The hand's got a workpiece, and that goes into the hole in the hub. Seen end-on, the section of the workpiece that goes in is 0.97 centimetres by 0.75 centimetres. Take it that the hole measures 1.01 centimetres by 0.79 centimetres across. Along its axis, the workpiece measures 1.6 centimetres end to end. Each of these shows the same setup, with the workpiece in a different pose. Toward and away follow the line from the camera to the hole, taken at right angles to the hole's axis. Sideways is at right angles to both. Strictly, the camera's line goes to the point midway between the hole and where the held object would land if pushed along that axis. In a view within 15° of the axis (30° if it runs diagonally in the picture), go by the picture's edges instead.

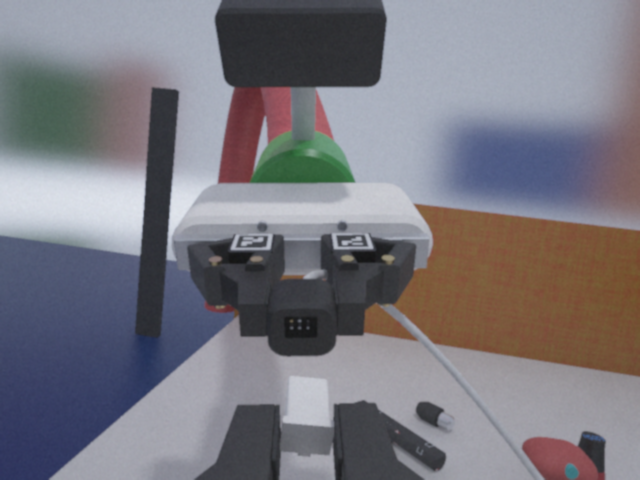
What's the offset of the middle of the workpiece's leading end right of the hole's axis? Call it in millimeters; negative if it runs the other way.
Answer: 1.6

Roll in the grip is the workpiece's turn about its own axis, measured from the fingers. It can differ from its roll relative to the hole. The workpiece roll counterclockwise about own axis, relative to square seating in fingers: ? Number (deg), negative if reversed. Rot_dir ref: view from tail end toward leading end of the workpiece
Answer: -7.6

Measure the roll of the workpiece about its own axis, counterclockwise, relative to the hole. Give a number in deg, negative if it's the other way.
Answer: -7.6

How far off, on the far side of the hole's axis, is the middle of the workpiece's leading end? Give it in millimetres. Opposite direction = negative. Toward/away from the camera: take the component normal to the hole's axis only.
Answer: 0.8

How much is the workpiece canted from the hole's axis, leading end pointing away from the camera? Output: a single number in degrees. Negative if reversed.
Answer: 3.3
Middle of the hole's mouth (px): [300, 327]
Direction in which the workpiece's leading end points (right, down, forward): [-0.02, -0.35, 0.94]

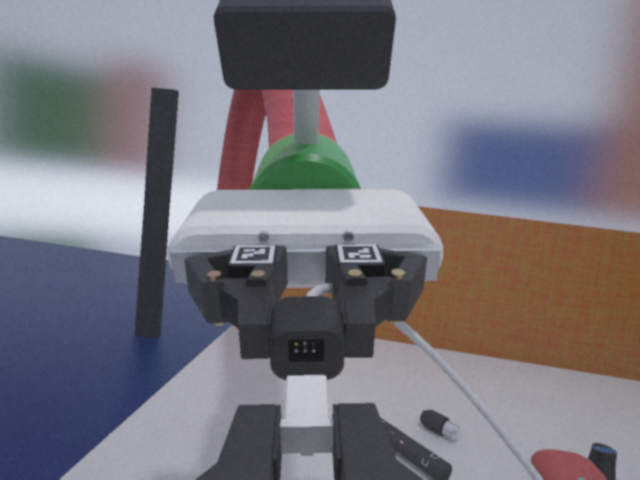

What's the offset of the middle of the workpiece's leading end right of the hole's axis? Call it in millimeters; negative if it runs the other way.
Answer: 0.0

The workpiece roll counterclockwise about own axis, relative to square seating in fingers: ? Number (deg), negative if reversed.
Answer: 0.0

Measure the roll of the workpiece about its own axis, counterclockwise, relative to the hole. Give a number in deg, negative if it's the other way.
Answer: 0.0

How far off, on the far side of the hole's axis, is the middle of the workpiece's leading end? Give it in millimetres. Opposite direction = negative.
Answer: 0.0

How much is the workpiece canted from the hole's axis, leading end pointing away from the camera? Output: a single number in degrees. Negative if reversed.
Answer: 0.0
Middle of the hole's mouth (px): [306, 350]
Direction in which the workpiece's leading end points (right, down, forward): [-0.02, -0.40, 0.92]

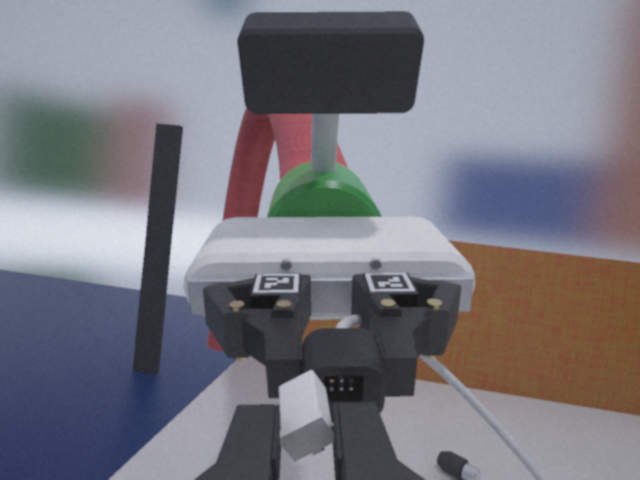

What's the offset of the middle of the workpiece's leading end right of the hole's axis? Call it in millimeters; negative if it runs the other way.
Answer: -10.3

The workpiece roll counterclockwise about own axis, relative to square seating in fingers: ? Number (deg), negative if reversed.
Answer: 29.2

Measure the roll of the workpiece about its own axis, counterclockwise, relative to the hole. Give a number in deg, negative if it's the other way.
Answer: 29.3

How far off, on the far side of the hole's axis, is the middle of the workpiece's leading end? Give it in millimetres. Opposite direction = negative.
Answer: -1.6

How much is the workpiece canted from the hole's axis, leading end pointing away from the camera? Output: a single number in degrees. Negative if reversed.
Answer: -3.6
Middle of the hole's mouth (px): [343, 388]
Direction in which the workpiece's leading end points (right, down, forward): [-0.10, -0.38, 0.92]

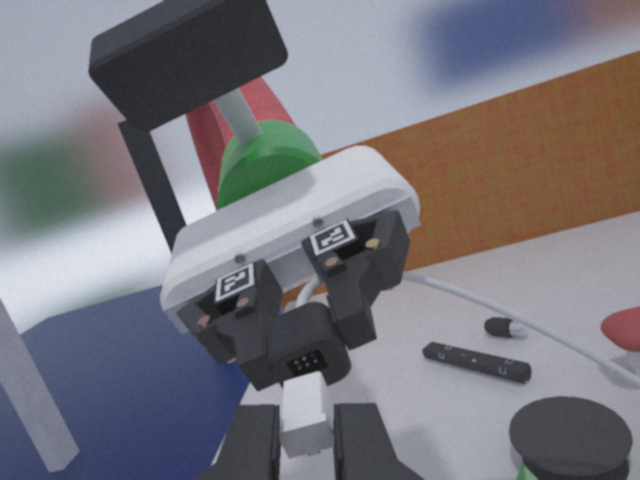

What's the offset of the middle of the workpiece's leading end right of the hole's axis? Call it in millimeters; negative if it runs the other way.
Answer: -1.3

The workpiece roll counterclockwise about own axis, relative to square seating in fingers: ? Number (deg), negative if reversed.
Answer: 19.3

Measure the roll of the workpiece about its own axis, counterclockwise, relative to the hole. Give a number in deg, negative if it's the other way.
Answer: -4.8

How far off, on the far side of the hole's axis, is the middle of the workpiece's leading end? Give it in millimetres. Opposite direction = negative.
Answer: -4.3

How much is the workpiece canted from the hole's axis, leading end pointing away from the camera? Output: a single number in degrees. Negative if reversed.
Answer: 4.6
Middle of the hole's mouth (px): [307, 364]
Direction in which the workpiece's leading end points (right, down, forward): [-0.02, -0.40, 0.92]

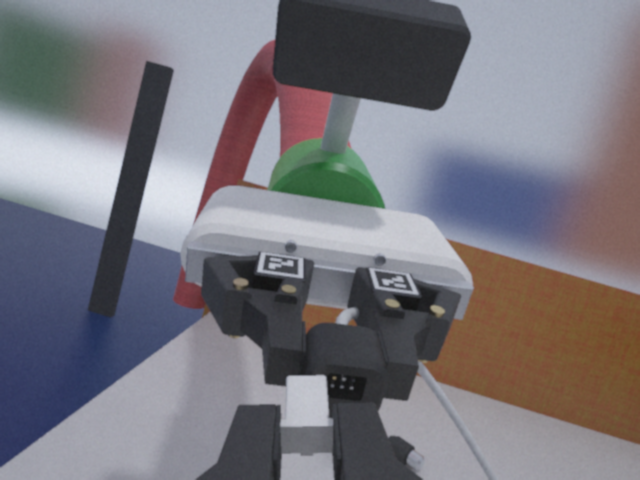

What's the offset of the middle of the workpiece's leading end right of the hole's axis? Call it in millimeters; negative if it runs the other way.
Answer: -9.7

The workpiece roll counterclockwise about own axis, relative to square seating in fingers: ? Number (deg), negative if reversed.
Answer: 0.0

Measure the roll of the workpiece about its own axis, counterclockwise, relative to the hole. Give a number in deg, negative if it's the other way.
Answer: 9.7

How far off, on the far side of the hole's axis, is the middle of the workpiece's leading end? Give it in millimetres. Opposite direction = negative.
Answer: -1.1

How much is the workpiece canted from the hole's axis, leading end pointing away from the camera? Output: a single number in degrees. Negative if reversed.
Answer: 0.2
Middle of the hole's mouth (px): [344, 387]
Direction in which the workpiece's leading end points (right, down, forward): [-0.02, -0.40, 0.92]

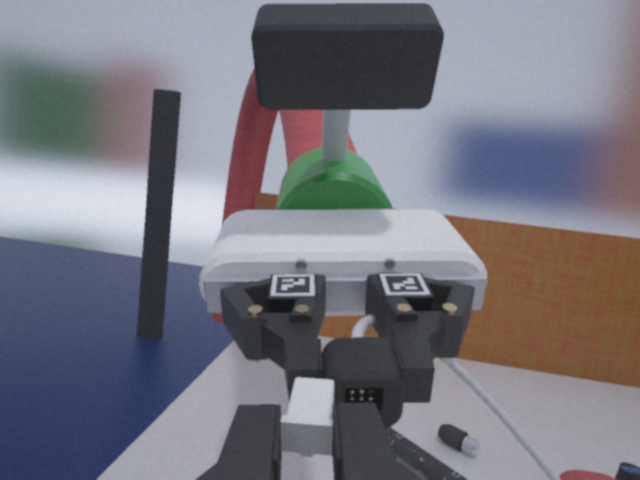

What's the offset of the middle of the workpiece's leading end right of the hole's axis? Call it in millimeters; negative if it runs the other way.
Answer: -12.4

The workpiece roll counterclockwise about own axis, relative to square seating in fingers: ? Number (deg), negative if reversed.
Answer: -0.3

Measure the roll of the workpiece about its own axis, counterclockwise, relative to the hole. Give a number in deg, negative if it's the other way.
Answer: 0.0

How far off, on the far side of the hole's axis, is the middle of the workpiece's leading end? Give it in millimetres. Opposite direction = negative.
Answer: -6.7

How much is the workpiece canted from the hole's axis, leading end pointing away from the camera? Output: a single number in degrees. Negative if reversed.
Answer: 5.8
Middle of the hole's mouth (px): [363, 399]
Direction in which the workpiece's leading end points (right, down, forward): [0.11, -0.32, 0.94]

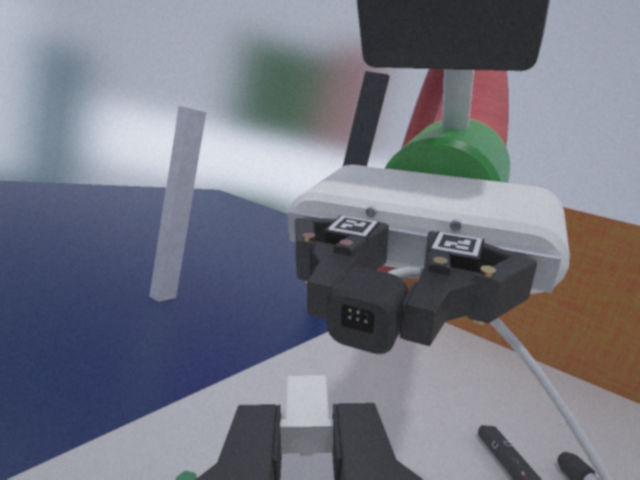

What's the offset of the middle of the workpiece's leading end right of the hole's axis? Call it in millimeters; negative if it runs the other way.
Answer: -1.5

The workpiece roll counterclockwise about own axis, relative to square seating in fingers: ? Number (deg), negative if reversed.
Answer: 0.0

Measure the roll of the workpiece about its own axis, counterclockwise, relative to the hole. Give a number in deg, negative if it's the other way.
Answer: 0.0

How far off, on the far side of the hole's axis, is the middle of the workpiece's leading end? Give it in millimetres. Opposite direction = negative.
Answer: 6.2

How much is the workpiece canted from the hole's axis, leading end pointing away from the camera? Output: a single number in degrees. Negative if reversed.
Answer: 13.0
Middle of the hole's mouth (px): [357, 318]
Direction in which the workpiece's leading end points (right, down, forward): [-0.02, -0.40, 0.92]

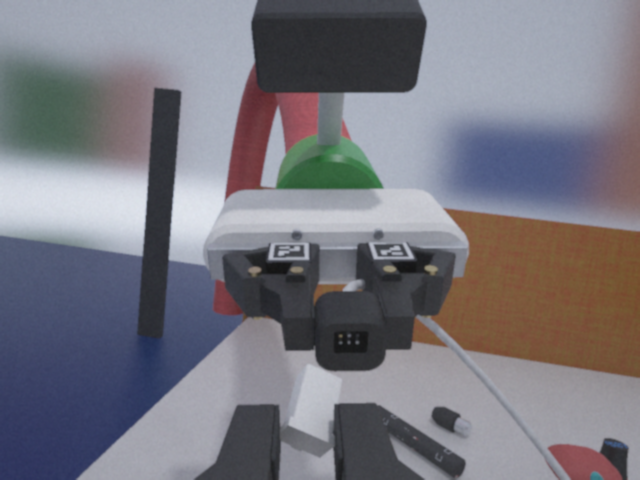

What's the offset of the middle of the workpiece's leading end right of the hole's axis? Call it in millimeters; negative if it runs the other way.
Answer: -9.4

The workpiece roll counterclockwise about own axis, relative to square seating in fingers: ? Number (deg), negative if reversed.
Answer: -24.3

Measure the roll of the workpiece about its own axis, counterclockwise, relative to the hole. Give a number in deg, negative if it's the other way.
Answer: -26.1

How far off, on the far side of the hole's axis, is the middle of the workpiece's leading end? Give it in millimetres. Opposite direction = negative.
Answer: -6.1

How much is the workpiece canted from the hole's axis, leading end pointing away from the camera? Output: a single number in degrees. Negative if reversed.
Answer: -14.2
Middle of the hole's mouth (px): [350, 342]
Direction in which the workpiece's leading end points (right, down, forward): [0.21, -0.62, 0.76]
